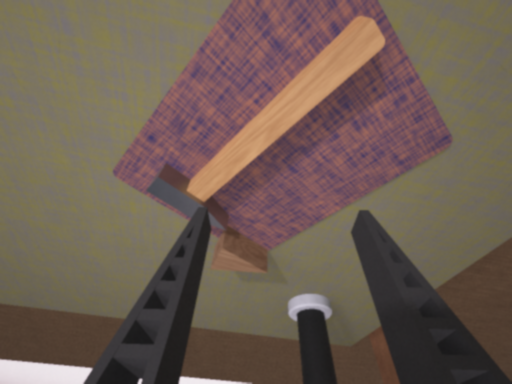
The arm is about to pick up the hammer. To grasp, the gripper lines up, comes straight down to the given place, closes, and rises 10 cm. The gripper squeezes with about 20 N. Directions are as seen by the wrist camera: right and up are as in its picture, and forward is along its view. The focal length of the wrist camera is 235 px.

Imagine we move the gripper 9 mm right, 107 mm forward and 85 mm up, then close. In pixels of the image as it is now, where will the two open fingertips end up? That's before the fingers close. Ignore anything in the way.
(240, 118) and (316, 118)

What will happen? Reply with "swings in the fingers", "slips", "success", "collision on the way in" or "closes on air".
swings in the fingers

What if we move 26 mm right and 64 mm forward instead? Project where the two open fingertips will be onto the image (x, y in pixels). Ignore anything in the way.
(258, 209) and (353, 211)

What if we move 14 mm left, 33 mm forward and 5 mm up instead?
(198, 204) and (311, 206)
